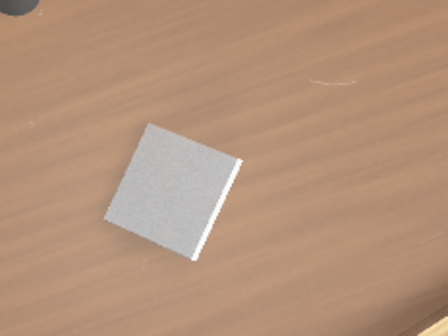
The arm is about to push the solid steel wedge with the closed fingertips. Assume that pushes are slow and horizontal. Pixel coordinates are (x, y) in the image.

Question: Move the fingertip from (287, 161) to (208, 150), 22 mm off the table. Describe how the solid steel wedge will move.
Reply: It slides, and turns counterclockwise by about 35° (seen from above).

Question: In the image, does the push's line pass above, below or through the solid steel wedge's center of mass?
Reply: Above it

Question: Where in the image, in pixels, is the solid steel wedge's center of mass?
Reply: (182, 196)
